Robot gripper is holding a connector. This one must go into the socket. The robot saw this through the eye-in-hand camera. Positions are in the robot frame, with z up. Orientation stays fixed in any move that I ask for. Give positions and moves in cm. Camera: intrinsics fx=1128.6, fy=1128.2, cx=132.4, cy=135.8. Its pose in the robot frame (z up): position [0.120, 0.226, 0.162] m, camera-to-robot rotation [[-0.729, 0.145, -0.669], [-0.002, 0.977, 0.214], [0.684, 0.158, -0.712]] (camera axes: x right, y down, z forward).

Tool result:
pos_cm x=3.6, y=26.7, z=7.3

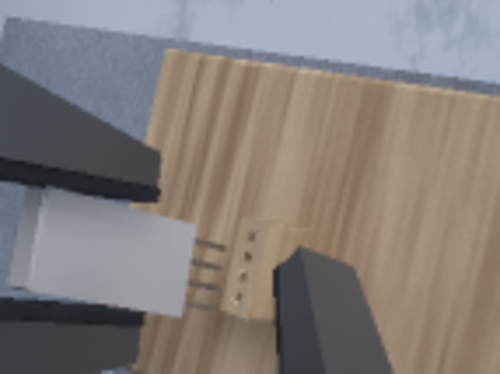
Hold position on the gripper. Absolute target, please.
x=3.6, y=26.7, z=7.3
